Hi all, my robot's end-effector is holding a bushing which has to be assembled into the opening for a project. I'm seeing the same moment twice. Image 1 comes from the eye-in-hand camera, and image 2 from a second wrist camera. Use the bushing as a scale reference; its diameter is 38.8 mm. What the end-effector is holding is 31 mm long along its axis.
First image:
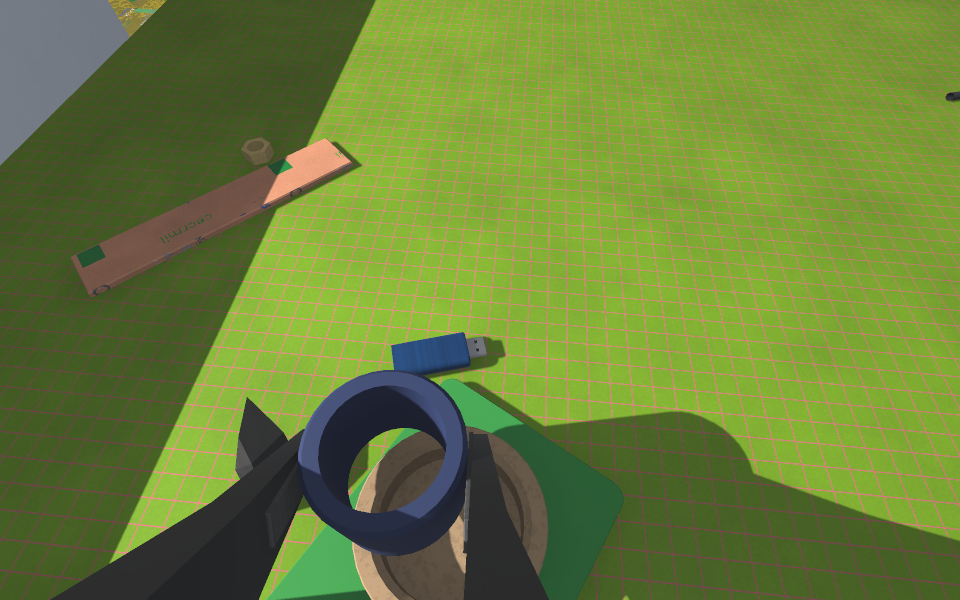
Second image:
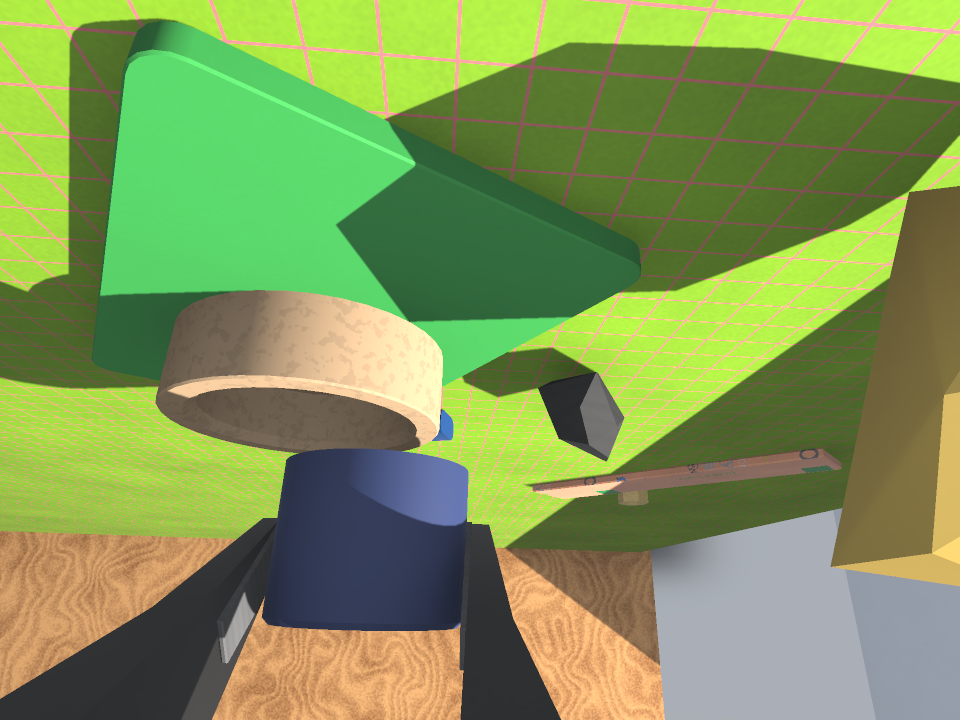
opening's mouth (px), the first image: (450, 519)
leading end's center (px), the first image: (400, 478)
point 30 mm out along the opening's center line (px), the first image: (445, 496)
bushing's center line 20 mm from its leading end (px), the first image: (389, 457)
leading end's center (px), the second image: (379, 469)
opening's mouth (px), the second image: (305, 425)
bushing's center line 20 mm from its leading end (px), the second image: (369, 567)
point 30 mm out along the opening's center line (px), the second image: (282, 580)
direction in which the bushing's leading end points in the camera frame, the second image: [0.03, -0.93, 0.38]
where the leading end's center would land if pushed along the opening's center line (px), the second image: (382, 438)
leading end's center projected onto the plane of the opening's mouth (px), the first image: (403, 484)
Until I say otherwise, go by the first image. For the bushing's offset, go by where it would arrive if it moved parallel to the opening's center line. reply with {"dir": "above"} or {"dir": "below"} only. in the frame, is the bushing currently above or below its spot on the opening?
{"dir": "above"}
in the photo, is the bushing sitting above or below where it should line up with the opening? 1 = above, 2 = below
1
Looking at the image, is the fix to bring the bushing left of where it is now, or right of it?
The fix is to bring it right.
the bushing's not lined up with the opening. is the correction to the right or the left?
to the right
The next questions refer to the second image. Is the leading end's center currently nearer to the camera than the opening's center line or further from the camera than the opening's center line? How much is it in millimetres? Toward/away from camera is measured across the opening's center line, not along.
5.5 mm further
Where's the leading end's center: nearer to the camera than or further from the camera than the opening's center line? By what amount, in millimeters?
5.5 mm further
